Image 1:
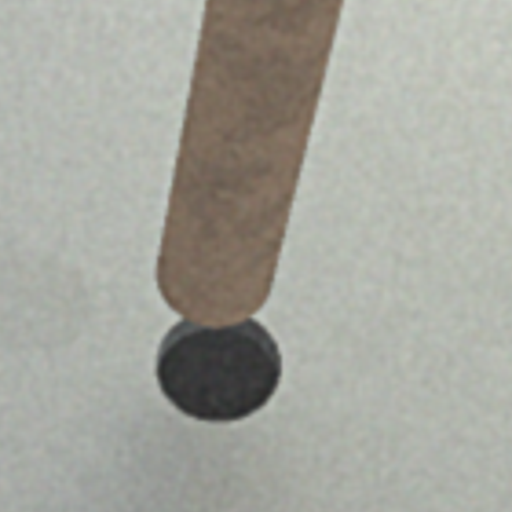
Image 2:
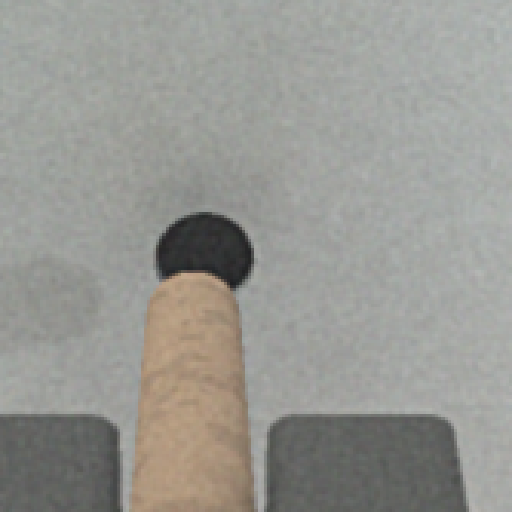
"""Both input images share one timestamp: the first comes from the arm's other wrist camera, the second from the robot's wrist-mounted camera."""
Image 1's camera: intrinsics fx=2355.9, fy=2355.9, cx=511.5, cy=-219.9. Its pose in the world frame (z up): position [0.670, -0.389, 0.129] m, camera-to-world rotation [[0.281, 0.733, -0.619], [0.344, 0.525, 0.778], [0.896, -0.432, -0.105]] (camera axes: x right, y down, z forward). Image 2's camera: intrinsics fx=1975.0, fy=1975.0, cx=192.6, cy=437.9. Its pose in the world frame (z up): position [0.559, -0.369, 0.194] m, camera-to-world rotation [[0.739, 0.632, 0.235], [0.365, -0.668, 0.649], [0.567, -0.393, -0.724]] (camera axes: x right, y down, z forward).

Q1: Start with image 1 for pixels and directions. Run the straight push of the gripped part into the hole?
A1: No. Swing the gripped part's back end 3° to the left, pivoting on its tip. Shift the gripped part 0.11 cm to the right and 0.05 cm further from the camera. Then push it straight in.
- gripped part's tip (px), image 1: (214, 275)
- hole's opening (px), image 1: (218, 364)
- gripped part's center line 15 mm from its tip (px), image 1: (243, 144)
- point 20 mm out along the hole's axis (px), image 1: (239, 212)
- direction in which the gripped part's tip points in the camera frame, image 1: [-0.21, 0.69, 0.70]
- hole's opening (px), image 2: (204, 260)
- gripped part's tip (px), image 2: (193, 318)
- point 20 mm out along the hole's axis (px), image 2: (199, 334)
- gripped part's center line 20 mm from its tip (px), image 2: (193, 392)
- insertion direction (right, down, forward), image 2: [0.03, -0.38, 0.93]
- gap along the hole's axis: 1.29 cm
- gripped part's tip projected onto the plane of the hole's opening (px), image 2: (197, 271)
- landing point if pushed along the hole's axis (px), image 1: (202, 369)

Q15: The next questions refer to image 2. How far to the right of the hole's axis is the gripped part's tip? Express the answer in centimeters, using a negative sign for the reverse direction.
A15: -0.06

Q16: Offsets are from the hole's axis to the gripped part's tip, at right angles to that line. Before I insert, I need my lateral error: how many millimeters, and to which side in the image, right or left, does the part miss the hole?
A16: 0.6 mm, left
